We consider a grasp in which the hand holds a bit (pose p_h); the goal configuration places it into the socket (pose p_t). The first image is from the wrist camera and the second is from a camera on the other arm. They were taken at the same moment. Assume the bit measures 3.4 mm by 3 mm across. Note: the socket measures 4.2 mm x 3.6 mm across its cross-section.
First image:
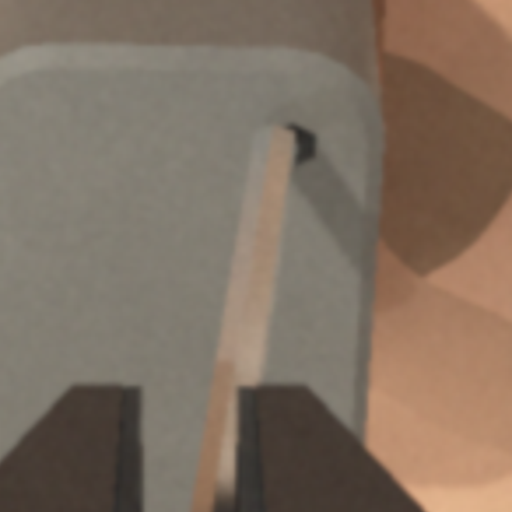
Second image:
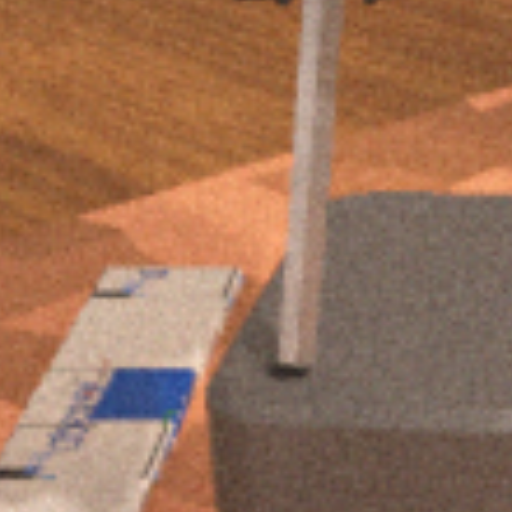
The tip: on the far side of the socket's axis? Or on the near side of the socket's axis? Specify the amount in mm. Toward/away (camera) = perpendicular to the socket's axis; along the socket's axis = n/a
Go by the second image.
near side, 1.9 mm

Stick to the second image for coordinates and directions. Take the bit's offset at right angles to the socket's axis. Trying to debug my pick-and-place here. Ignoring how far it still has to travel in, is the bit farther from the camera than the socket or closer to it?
Closer

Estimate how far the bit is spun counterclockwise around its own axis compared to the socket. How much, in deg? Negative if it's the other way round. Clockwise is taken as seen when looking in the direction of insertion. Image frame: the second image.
6

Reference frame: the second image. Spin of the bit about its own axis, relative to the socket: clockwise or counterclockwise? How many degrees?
counterclockwise, 6 deg

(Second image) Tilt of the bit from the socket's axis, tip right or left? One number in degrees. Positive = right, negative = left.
-8

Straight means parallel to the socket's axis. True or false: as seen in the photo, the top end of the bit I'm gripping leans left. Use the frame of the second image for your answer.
False

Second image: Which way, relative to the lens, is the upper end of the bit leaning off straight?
Away from the lens

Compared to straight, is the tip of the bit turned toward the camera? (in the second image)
Yes
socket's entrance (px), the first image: x=292, y=145
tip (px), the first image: x=275, y=138
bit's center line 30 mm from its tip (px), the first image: x=223, y=471
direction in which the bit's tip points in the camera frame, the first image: [0.15, -0.62, 0.77]
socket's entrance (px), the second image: x=287, y=370
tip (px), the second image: x=297, y=362
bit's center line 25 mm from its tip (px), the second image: x=319, y=60
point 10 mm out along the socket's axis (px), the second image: x=278, y=259
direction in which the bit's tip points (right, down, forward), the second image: [-0.11, 0.93, 0.34]
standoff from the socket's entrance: 1.5 mm
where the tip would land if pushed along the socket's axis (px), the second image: x=298, y=379
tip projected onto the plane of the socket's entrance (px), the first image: x=275, y=127
